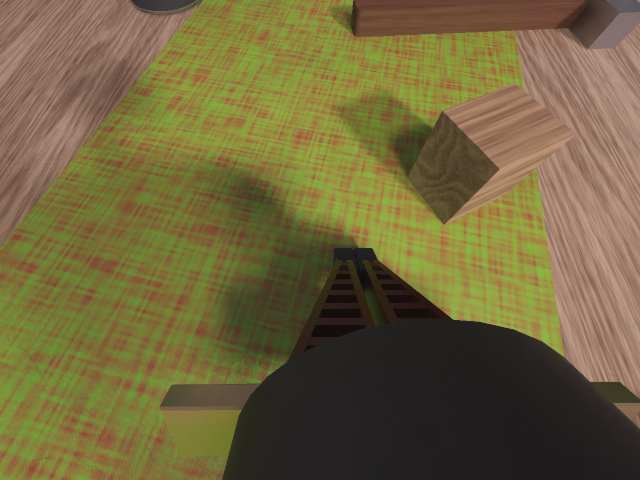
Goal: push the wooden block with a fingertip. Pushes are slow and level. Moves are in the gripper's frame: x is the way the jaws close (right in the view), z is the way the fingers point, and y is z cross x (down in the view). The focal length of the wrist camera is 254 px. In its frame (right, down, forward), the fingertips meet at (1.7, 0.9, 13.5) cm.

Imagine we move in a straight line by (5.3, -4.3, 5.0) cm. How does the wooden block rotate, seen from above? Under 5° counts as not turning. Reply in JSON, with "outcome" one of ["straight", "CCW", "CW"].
{"outcome": "CW"}

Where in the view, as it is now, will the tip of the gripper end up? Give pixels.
(429, 161)

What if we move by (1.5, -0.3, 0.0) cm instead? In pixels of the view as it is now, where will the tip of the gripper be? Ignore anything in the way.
(382, 252)
